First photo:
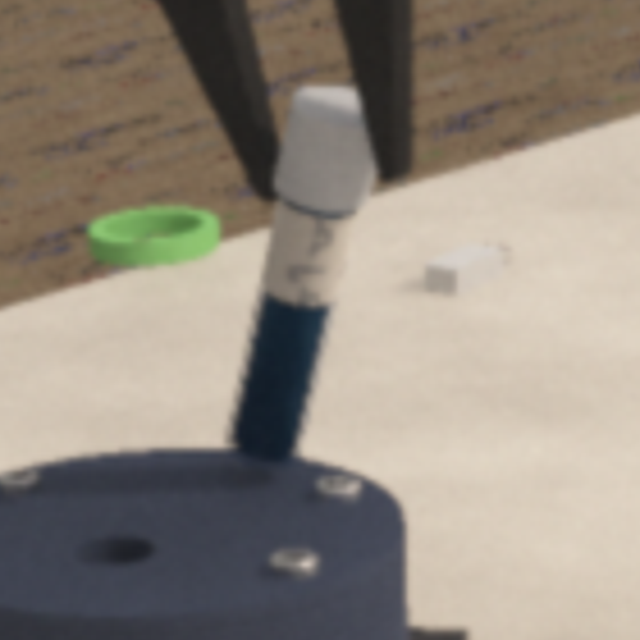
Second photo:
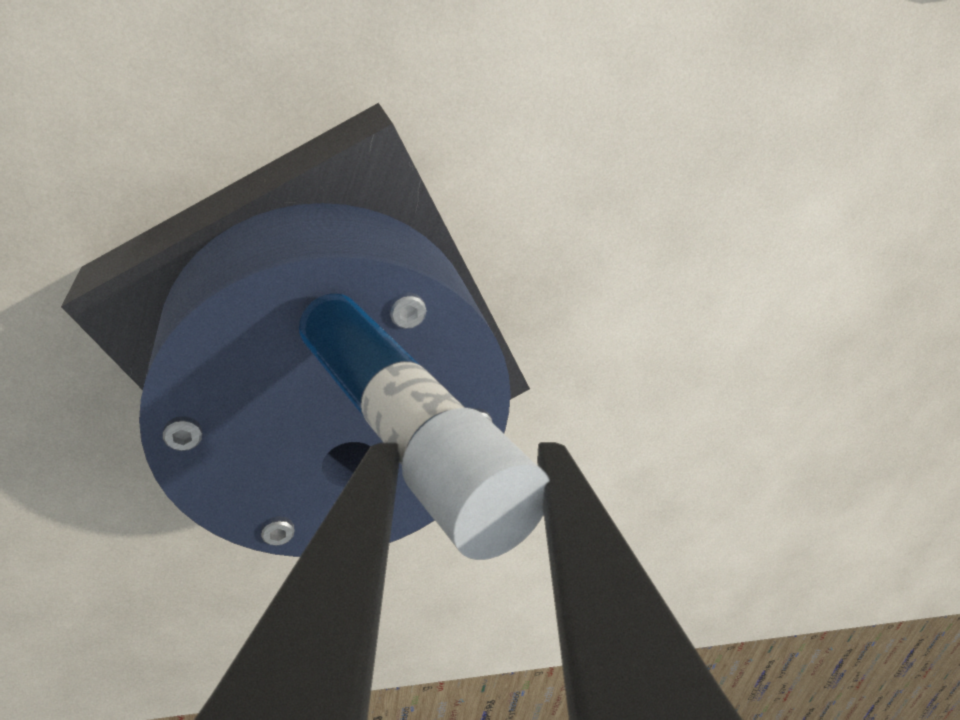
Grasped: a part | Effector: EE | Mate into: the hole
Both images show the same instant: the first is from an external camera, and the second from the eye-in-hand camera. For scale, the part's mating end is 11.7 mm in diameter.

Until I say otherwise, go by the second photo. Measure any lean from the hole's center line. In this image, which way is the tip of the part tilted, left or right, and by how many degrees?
Left, 16.5 degrees
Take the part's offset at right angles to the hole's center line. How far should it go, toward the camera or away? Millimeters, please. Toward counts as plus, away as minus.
-37.3 mm
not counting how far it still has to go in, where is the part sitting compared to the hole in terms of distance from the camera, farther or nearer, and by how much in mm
nearer, 37.3 mm
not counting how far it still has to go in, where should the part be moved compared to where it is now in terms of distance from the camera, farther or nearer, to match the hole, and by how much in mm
farther, 37.3 mm
